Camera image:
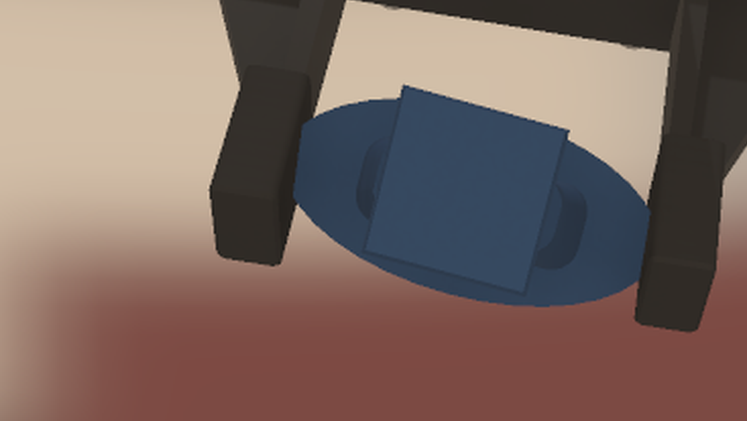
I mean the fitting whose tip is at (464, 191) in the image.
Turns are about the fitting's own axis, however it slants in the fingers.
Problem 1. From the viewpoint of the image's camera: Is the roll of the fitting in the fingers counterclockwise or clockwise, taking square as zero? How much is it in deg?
Clockwise, 6 degrees

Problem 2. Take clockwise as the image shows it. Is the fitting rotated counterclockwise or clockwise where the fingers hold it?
Clockwise
